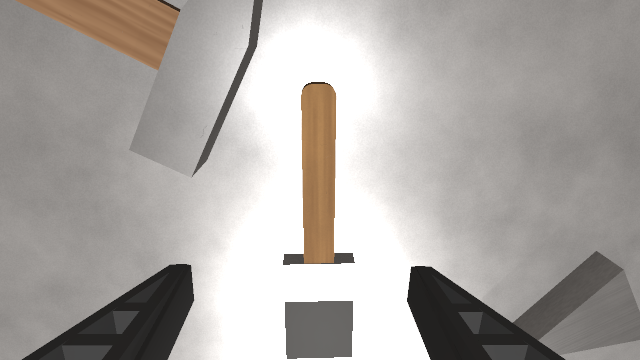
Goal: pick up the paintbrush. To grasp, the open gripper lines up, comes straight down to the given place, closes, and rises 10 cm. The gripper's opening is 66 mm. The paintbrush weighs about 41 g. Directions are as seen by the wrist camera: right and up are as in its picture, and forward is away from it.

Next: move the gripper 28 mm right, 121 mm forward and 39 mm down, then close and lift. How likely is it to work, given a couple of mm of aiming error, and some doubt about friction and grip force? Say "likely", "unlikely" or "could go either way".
unlikely
